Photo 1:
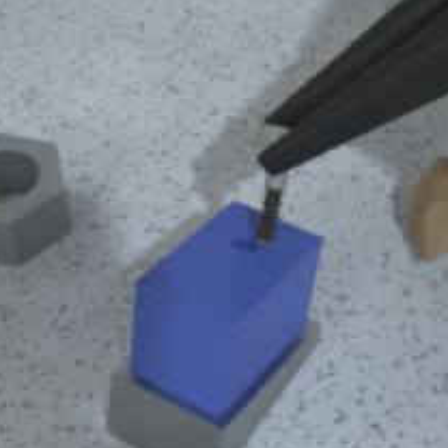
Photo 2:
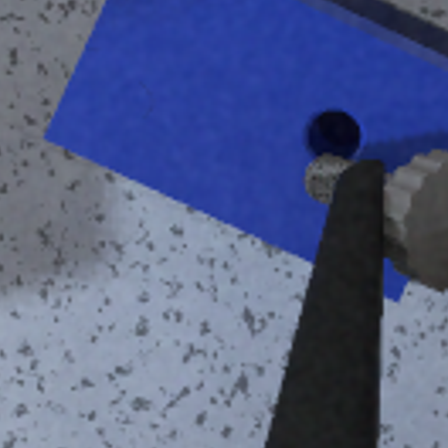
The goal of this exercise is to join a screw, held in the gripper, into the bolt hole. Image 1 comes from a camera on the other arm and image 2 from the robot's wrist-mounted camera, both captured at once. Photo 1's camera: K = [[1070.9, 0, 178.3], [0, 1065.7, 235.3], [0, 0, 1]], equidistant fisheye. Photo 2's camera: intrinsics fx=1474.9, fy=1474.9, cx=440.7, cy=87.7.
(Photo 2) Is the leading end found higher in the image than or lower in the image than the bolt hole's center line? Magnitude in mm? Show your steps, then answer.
Leading end at [324, 177], bolt hole at [334, 136]
Gap along the axis ≈ 1.1 mm
Pushed straight in, it lands at [325, 176]
Its miss has a component of 39.3 px toward the bottom of the picture
Scale that way ≈ 12.19 px/mm
Offset = 39.3 / 12.19 = 3.2 mm
Final answer: lower, 3.2 mm
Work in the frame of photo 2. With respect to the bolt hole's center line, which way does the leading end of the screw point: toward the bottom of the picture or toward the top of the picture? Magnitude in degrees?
up, 2 deg
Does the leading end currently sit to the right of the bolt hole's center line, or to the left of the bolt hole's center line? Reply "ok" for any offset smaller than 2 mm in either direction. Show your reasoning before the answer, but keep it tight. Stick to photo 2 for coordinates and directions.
Leading end at [324, 177], bolt hole at [334, 136]
Gap along the axis ≈ 1.1 mm
Pushed straight in, it lands at [325, 176]
Its miss has a component of 8.7 px to the left
Scale that way ≈ 12.29 px/mm
Offset = 8.7 / 12.29 = 0.7 mm
Final answer: ok
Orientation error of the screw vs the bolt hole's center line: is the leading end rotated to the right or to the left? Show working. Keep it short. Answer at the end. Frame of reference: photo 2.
Leading end at [324, 177]
10 mm back along its center line: [386, 199]
If it were straight, that would be at [315, 197]
The difference has a component of 69.8 px to the right
At about 13.42 px/mm, that's 69.8 / 13.42 = 5.2 mm
Its back end leans asin(5.2 / 10) = 31° that way, so its leading end points to the left
Final answer: left
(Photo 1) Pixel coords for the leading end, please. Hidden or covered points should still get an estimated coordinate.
[264, 242]
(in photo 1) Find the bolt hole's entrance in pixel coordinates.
[245, 242]
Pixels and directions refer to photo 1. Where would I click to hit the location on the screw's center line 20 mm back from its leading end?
[285, 131]
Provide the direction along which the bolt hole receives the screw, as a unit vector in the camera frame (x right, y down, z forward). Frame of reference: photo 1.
[-0.08, 0.81, 0.58]
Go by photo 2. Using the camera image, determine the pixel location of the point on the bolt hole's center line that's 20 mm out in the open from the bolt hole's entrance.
[316, 171]
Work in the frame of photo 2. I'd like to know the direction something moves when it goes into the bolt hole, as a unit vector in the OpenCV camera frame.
[-0.01, -0.08, 1.00]
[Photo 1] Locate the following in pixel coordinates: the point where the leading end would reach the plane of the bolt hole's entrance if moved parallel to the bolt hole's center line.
[263, 247]
